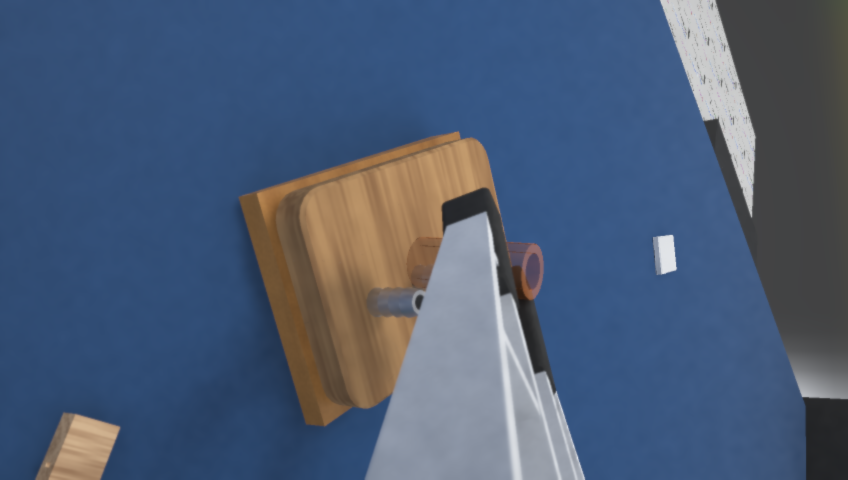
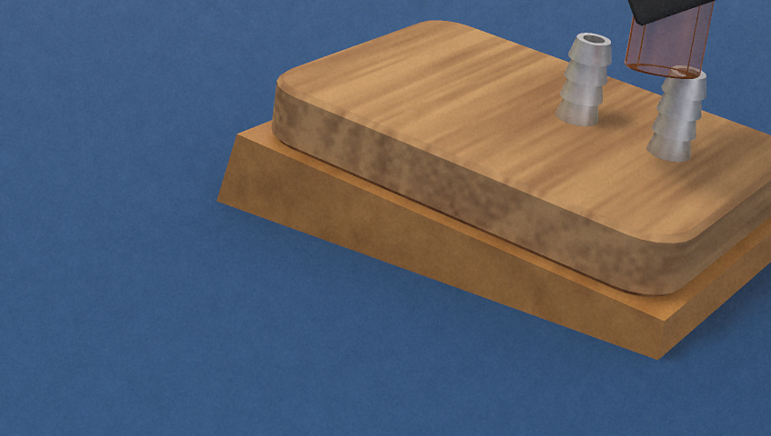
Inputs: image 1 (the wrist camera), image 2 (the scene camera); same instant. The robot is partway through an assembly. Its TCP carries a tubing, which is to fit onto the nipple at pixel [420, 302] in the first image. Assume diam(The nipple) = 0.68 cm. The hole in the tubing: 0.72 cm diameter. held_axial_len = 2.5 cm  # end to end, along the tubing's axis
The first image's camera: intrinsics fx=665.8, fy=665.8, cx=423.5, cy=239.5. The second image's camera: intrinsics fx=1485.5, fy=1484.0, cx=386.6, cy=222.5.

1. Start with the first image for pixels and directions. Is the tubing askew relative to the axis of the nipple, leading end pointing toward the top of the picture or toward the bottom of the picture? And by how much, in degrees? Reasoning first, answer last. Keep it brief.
Leading end at [419, 262]
20 mm back along its center line: [506, 269]
If it were straight, that would be at [498, 258]
The difference has a component of 10.9 px toward the bottom of the picture
At about 5.18 px/mm, that's 10.9 / 5.18 = 2.1 mm
Its rear end leans asin(2.1 / 20) = 6° that way, so its leading end points toward the top of the picture
Final answer: up, 6 degrees

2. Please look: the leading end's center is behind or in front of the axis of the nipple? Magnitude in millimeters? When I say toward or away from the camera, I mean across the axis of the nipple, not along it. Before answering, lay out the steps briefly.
The first image: leading end at [419, 262], nipple at [420, 302]
The second image: leading end at [661, 71], nipple at [688, 72]
Let g be the gap along the axis, d the offset away from the first image's camera, and s the offset downward in the first image
s ≈ -8.5 mm
In the first image it looks -0.1 mm out along the axis: 0.75 g + 0.66 d + 0.03 s = -0.1
In the second image it looks -3.7 mm across the axis (right is positive): -0.78 d + 0.63 s = -3.7
Solving: g = 2.1 mm, d = -2.1 mm
Final answer: in front, 2.1 mm

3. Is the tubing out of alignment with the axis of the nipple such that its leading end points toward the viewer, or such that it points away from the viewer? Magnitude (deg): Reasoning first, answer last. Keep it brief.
Leading end at [419, 262]
20 mm back along its center line: [506, 269]
If it were straight, that would be at [498, 258]
The difference has a component of 9.3 px away from the viewer
At about 2.92 px/mm, that's 9.3 / 2.92 = 3.2 mm
Its rear end leans asin(3.2 / 20) = 9° that way, so its leading end points toward the viewer
Final answer: toward, 9 degrees

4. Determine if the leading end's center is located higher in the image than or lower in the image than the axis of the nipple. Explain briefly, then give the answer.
Leading end at [419, 262], nipple at [420, 302]
Gap along the axis ≈ 2.0 mm
Pushed straight on, it lands at [412, 262]
Its miss has a component of 40.0 px toward the top of the picture
Scale that way ≈ 4.69 px/mm
Offset = 40.0 / 4.69 = 8.5 mm
Final answer: higher
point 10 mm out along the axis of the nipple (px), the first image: [457, 302]
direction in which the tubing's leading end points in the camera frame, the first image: [-0.85, -0.05, 0.53]
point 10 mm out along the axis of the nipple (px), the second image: [704, 7]
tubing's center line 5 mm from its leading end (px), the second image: [668, 36]
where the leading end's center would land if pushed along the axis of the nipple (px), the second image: [658, 84]

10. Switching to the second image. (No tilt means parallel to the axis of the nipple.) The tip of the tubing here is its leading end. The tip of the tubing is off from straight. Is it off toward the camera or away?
toward
